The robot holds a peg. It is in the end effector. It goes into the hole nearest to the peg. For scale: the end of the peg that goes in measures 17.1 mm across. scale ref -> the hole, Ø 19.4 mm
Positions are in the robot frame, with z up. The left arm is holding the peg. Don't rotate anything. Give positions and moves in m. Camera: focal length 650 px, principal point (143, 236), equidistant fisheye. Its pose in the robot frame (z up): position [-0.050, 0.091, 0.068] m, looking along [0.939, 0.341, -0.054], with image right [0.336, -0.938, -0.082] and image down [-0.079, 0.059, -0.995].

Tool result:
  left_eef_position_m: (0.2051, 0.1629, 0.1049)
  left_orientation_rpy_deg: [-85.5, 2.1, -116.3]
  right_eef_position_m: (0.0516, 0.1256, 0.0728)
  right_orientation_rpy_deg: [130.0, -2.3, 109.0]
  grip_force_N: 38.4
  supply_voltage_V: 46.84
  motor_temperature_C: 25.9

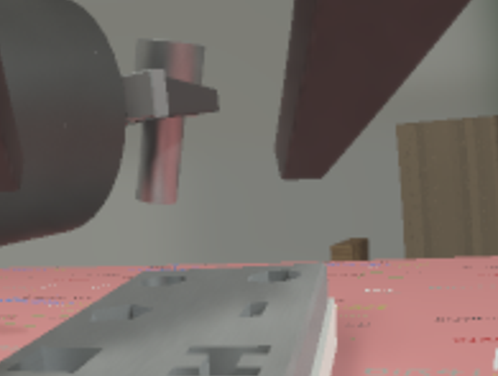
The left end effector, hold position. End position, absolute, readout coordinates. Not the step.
(0.2051, 0.1629, 0.1049)
